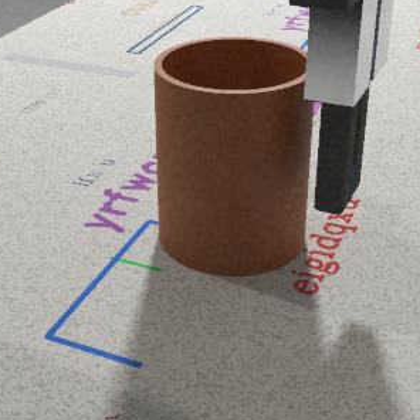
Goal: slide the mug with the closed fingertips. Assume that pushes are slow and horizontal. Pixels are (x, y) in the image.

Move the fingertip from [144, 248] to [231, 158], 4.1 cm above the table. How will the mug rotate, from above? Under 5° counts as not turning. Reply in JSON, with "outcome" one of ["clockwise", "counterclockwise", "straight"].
{"outcome": "straight"}
